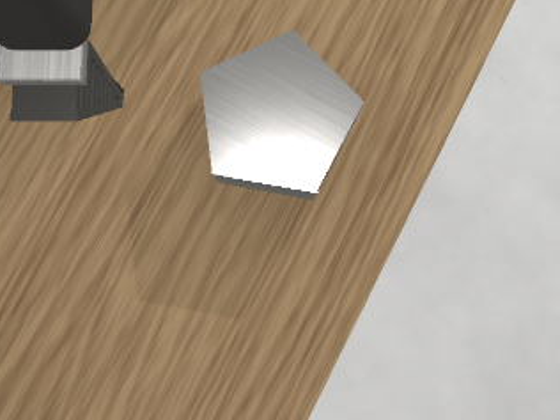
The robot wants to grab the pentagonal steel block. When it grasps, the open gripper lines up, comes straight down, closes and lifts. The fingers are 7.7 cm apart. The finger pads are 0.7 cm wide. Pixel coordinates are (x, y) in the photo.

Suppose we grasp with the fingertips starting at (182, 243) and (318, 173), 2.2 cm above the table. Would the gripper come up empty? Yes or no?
Yes
